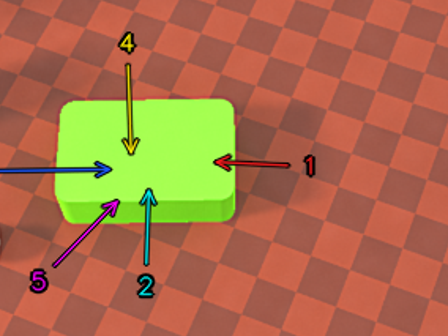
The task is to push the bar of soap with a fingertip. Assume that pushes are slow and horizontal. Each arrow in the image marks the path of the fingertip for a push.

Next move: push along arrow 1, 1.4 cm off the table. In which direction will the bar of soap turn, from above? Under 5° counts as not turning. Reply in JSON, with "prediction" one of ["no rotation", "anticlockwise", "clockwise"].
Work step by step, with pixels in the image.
The push goes from (287, 165) to (216, 162).
In the image, it goes mostly left.
The center of mass is at (148, 161).
The push's line passes through the center of mass.
Pushing left, through the center of mass, slides it with almost no turn.
Answer: {"prediction": "no rotation"}
